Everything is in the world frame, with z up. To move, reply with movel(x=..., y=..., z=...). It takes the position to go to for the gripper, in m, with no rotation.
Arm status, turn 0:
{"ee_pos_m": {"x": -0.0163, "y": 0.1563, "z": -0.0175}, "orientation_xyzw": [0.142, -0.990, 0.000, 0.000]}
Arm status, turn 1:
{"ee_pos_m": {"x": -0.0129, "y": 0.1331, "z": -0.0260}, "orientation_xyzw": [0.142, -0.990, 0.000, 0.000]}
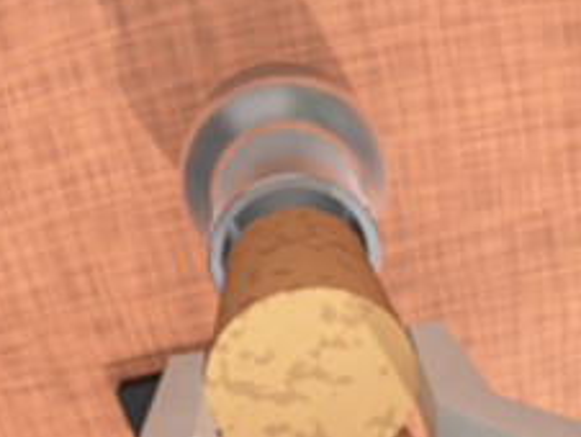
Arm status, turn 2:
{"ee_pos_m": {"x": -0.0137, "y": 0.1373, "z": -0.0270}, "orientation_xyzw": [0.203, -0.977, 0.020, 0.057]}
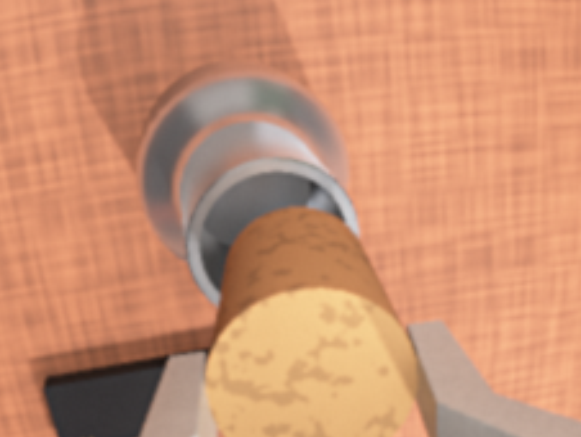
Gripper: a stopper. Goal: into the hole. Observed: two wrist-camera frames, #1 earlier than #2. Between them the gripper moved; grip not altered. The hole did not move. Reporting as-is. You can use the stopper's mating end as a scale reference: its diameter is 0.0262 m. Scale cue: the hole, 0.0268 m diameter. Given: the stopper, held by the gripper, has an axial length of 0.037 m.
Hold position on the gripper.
movel(x=-0.0137, y=0.1373, z=-0.0270)
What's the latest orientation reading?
[0.203, -0.977, 0.020, 0.057]
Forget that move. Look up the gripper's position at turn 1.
{"x": -0.0129, "y": 0.1331, "z": -0.0260}
